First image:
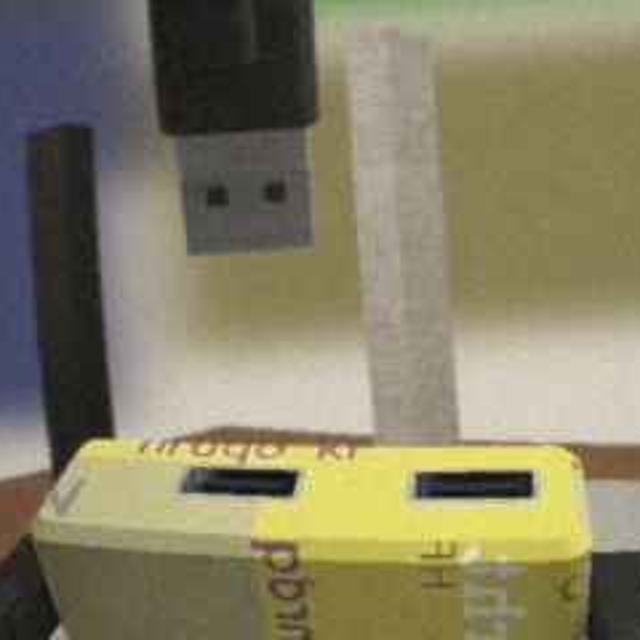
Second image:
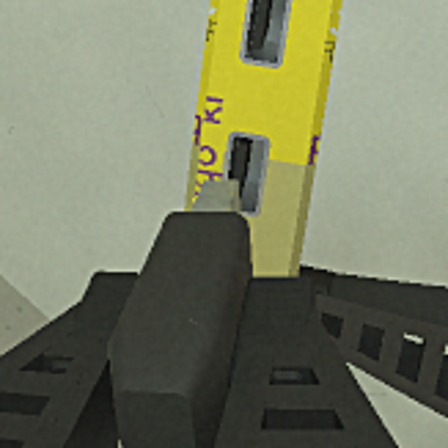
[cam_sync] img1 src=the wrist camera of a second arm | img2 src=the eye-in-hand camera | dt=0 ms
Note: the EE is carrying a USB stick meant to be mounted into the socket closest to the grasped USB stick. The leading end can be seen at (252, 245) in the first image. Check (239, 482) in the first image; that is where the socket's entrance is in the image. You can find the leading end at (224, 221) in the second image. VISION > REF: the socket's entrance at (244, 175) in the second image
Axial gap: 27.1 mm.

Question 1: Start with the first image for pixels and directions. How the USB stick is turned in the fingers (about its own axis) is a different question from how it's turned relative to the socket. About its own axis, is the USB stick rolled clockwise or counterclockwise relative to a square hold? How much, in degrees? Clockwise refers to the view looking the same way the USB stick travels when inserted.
0 degrees
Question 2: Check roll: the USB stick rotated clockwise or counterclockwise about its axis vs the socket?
Counterclockwise
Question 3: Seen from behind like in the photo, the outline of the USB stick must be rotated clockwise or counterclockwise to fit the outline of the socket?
clockwise
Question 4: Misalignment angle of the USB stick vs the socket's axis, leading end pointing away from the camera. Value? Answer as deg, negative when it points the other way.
0
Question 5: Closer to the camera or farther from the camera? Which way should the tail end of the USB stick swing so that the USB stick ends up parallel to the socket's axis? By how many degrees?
0 degrees
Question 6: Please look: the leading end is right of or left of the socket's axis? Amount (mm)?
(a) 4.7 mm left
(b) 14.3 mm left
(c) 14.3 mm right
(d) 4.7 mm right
d
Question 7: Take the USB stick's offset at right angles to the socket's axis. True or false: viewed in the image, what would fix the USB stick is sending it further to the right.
False
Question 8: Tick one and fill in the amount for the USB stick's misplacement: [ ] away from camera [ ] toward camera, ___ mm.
Toward camera, 1.4 mm
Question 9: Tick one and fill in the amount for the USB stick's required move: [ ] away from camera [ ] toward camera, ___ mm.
Away from camera, 1.4 mm
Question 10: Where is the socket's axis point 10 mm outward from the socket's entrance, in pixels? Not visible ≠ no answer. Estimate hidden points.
(226, 402)
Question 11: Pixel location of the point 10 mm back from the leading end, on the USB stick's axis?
(243, 142)
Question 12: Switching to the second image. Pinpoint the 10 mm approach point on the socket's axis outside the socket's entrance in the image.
(236, 201)
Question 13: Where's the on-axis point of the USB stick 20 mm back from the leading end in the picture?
(199, 297)
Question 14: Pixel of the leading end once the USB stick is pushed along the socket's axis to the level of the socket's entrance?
(247, 146)
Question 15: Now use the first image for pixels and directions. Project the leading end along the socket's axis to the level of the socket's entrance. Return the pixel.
(283, 483)
